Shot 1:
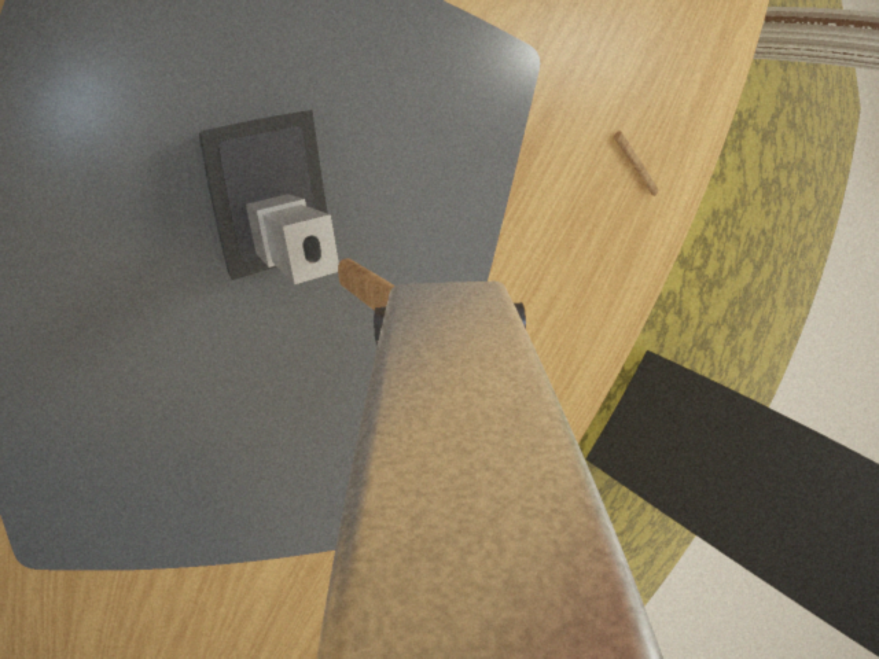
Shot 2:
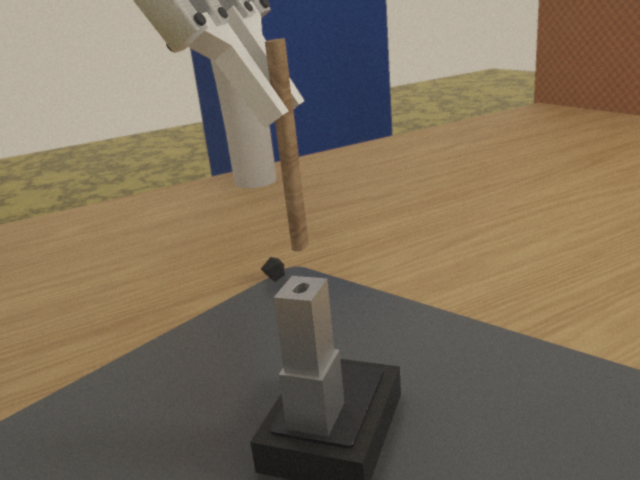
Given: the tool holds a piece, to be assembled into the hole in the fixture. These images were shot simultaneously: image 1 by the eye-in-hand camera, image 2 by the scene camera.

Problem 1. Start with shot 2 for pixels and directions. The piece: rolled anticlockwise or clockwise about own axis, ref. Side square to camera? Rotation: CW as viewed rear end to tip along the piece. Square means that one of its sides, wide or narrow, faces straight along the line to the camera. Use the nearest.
clockwise

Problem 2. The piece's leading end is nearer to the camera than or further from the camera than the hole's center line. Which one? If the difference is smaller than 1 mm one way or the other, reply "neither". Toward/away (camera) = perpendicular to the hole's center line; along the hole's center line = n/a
nearer

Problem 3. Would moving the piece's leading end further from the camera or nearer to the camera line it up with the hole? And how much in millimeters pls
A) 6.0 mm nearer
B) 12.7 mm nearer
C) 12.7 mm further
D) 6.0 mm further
D

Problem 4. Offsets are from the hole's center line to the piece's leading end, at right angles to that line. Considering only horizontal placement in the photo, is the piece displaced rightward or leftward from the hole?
It's displaced rightward.

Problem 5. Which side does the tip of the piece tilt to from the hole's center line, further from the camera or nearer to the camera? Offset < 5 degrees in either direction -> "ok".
ok
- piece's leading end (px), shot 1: (347, 273)
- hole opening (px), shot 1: (312, 249)
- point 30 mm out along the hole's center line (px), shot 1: (340, 267)
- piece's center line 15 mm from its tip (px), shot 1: (365, 285)
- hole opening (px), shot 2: (301, 287)
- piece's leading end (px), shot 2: (300, 246)
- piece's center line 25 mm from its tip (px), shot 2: (293, 192)
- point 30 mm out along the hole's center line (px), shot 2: (294, 227)
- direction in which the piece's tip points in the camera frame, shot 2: [0.10, 0.91, 0.40]
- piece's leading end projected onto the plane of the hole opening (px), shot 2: (305, 293)
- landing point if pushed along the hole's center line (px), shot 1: (325, 258)

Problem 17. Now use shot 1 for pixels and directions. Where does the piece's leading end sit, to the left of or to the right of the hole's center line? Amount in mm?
4.6 mm right
